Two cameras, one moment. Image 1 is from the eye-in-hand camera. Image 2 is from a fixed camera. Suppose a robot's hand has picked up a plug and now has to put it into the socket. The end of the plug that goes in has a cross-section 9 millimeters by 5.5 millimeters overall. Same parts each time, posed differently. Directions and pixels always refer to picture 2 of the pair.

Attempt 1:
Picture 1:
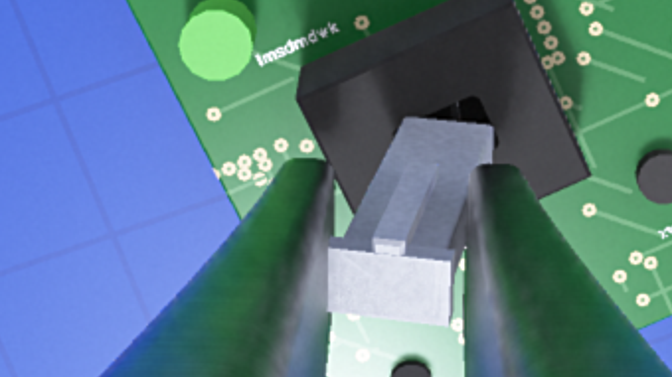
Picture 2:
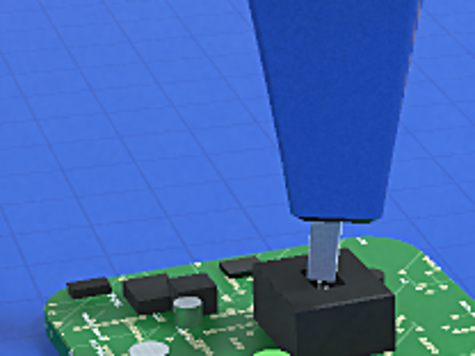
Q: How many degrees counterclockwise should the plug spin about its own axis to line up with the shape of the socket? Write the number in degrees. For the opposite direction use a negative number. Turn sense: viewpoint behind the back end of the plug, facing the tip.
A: 26

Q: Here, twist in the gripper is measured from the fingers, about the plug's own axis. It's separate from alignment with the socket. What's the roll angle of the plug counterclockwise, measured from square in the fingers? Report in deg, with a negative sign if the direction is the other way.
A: 1

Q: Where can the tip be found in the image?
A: (322, 267)

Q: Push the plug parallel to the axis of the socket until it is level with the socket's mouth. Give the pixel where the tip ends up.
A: (322, 277)

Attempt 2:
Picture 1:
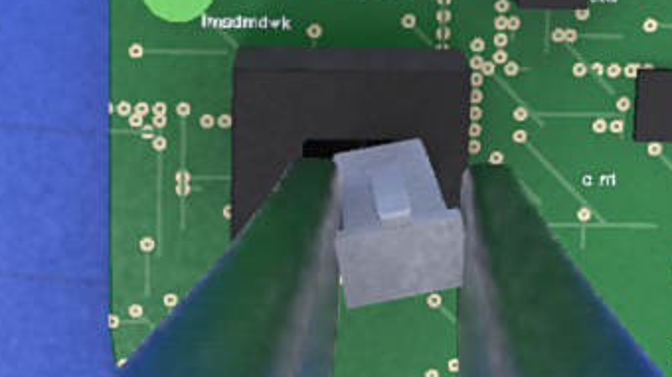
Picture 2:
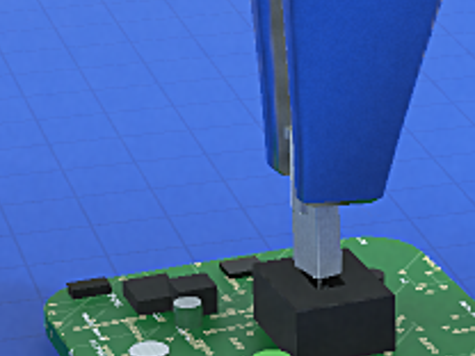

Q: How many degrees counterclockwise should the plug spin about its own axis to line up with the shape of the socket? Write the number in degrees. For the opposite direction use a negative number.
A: -11

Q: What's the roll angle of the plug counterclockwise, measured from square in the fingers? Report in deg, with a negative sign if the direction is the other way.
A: 12

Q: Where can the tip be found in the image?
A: (317, 270)

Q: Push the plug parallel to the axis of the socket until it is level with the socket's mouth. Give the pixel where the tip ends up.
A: (317, 271)

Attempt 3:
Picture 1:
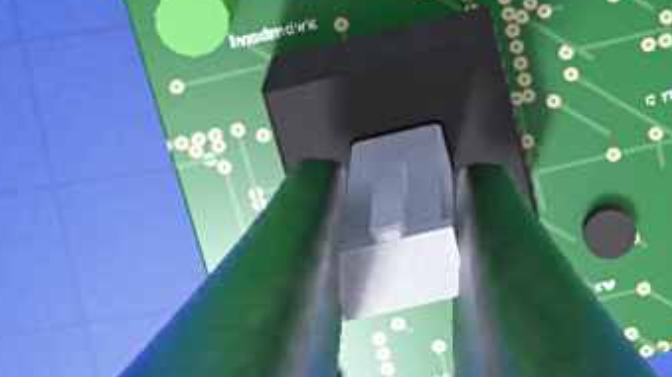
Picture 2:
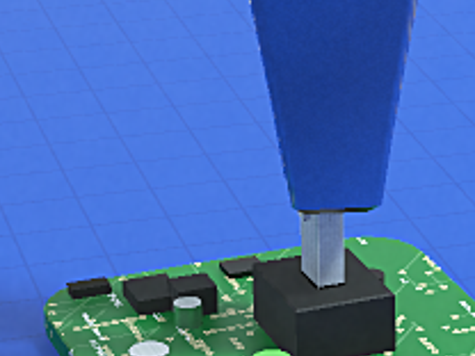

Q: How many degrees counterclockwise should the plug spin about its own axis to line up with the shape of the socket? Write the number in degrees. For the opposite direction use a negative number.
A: 0

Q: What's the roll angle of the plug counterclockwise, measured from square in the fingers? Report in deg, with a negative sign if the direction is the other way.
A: 16

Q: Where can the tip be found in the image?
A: (322, 276)

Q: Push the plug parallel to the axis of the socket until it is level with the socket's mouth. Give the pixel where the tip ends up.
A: (322, 277)

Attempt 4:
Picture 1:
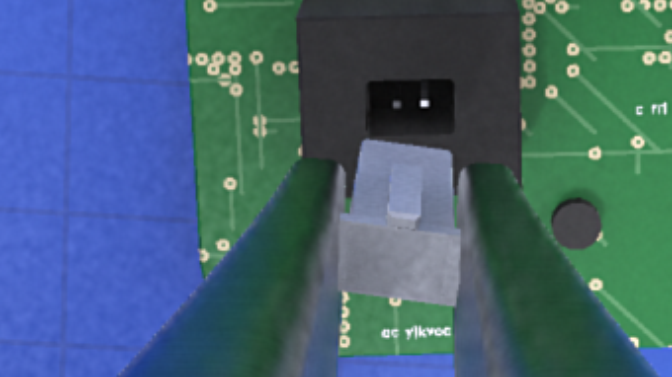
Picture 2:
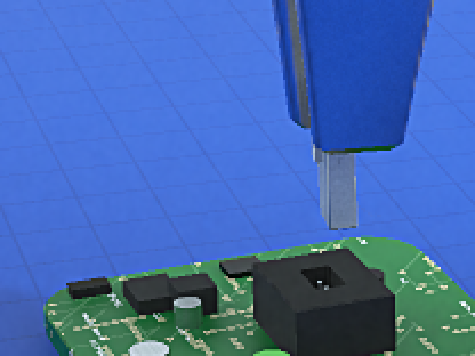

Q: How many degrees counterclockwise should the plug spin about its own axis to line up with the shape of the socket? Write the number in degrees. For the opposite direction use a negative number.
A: 10

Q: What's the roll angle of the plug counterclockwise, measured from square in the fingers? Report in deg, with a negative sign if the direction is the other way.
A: -6

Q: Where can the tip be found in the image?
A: (339, 220)

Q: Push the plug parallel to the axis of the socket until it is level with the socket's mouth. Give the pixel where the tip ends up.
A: (340, 276)

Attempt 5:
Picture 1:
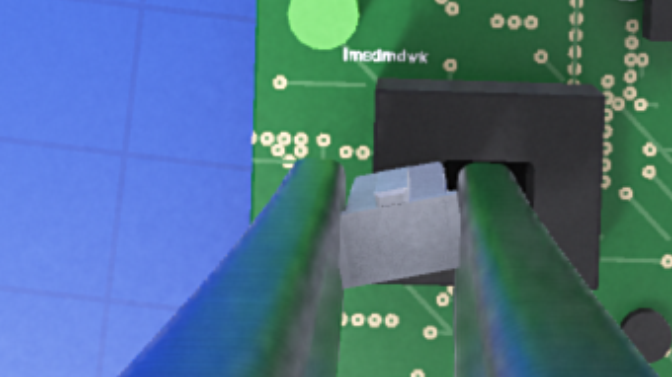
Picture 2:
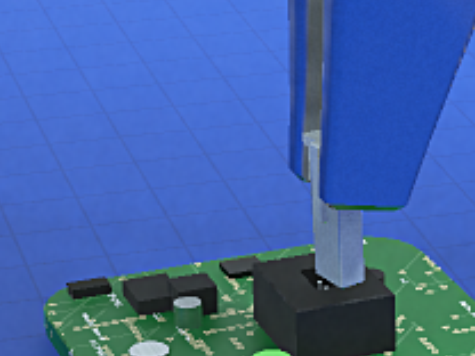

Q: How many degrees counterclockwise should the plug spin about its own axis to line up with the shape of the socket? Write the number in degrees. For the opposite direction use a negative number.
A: -12

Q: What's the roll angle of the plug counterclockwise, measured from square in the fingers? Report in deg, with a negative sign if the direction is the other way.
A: 12

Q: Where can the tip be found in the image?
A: (340, 277)

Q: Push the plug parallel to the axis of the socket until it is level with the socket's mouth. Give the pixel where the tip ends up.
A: (340, 295)

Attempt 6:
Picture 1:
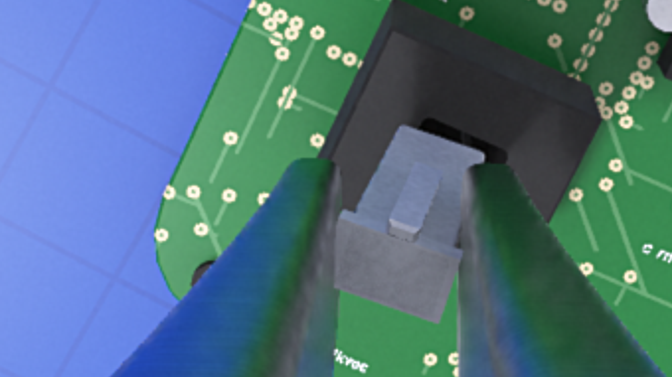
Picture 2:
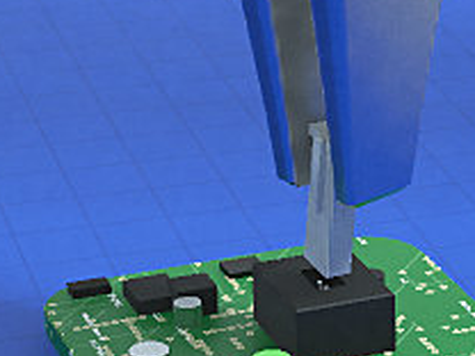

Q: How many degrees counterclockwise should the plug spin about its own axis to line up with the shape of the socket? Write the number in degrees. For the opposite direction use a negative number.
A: -8

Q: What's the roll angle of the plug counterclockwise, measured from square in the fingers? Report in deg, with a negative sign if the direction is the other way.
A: -15

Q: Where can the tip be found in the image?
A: (326, 265)

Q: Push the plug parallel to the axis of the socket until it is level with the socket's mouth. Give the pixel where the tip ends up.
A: (327, 282)
